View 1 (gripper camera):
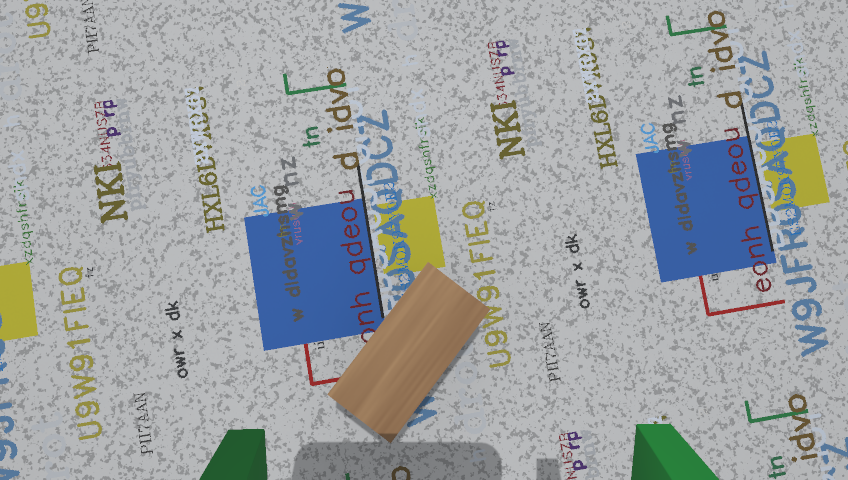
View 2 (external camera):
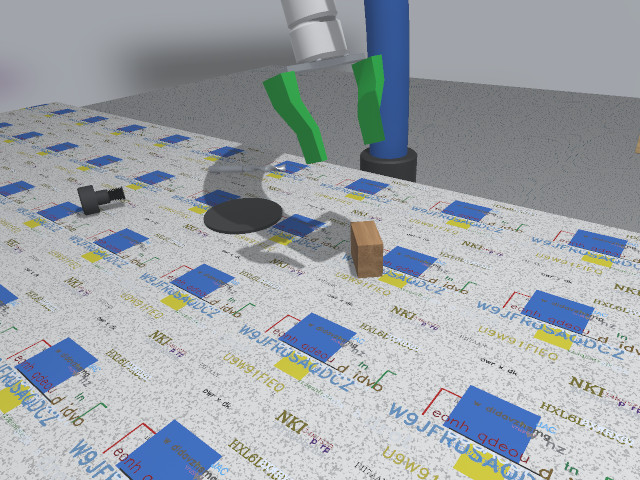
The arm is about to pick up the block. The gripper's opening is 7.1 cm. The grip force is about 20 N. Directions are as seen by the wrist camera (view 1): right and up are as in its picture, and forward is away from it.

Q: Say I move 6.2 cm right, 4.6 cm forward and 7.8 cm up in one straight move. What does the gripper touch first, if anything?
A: Nothing

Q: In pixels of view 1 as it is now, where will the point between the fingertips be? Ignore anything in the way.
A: (682, 121)

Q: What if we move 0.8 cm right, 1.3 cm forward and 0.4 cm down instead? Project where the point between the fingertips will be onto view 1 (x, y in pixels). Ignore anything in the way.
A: (485, 476)
